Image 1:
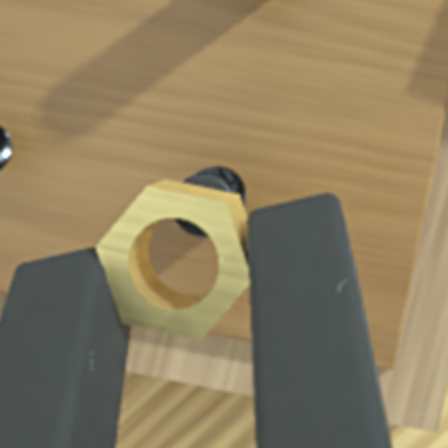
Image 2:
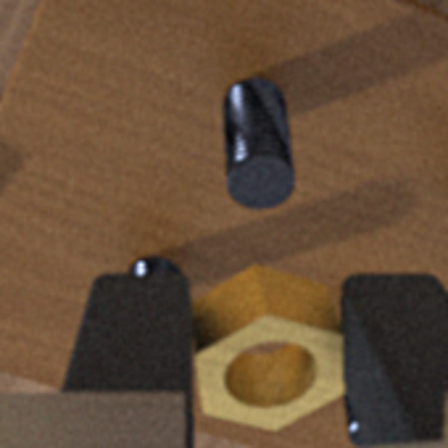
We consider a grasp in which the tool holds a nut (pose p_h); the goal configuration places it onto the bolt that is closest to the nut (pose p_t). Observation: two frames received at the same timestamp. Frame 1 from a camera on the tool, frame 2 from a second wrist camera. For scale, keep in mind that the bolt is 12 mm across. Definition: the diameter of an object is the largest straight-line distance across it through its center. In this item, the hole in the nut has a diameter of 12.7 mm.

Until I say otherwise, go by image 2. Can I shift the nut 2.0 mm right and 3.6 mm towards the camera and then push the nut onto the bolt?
No. That move goes the wrong way. Tilt the nut's back end 5 degrees left, pivoting on its leading end. Move the nut 2.0 mm right and 3.6 mm away from the camera. Then push it straight on.
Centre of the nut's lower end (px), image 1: (191, 251)
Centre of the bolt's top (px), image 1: (202, 206)
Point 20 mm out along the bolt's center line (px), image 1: (186, 219)
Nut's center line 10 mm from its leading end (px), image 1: (173, 263)
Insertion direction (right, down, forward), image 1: [0.01, -0.04, 1.00]
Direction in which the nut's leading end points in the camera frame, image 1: [0.11, -0.05, 0.99]
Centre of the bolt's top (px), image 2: (261, 184)
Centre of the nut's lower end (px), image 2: (259, 322)
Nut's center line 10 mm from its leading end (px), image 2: (271, 374)
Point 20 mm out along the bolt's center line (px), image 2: (268, 261)
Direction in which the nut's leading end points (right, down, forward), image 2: [-0.10, -0.61, 0.79]
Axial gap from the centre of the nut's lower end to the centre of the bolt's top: 37.1 mm
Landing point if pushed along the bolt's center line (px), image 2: (247, 167)
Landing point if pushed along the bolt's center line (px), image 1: (219, 221)
